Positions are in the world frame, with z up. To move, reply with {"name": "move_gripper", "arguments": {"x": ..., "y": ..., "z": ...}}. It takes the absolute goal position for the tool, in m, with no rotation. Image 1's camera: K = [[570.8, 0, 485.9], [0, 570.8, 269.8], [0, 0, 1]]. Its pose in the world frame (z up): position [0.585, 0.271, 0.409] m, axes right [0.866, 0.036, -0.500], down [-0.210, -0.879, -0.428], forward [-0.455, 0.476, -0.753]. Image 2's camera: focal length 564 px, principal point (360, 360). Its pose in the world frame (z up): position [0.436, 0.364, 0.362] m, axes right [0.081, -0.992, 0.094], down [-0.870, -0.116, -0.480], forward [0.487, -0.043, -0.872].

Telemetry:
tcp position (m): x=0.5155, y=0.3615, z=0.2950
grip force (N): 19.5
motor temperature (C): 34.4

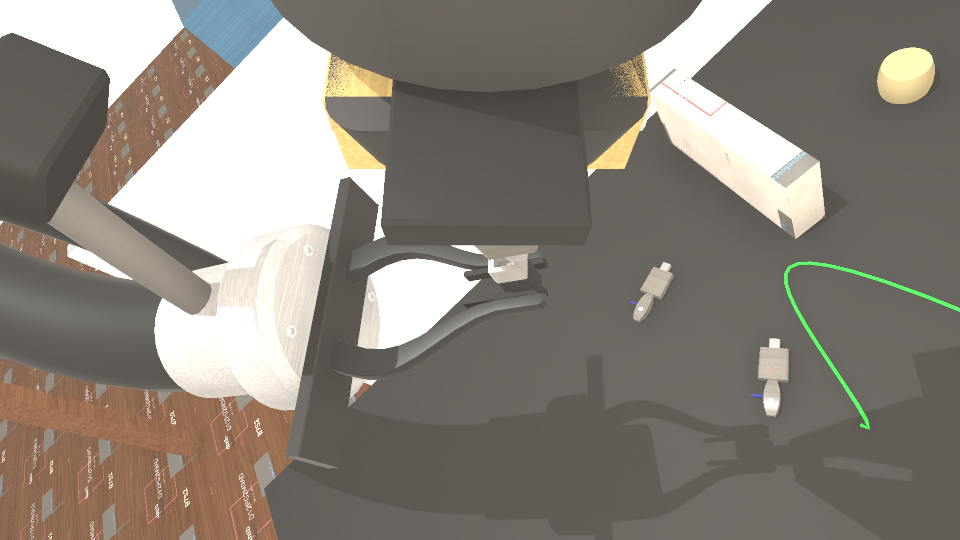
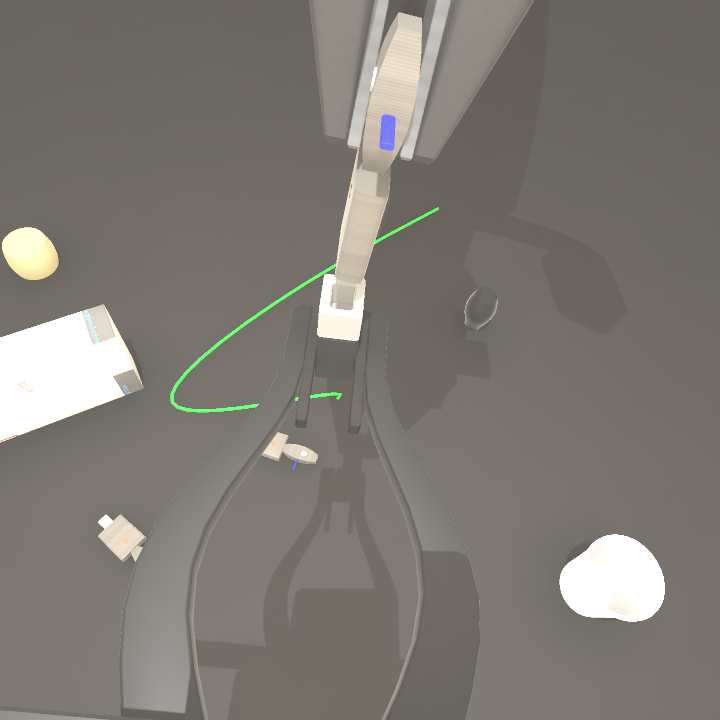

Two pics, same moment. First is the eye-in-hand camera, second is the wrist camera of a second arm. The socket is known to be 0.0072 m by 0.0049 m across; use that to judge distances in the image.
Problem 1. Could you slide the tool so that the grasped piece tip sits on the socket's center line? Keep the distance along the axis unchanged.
{"name": "move_gripper", "arguments": {"x": 0.5101, "y": 0.3617, "z": 0.2956}}
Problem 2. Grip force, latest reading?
19.5 N
